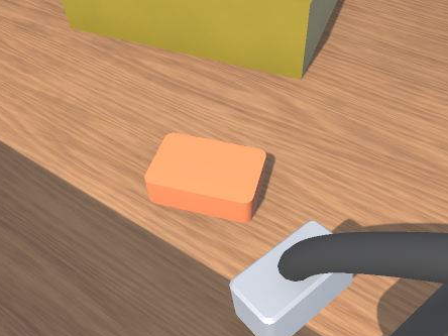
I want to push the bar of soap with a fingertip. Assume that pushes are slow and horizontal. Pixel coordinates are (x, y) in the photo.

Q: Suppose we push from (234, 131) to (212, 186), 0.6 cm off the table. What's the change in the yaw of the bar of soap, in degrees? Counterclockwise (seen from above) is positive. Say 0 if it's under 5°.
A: -36
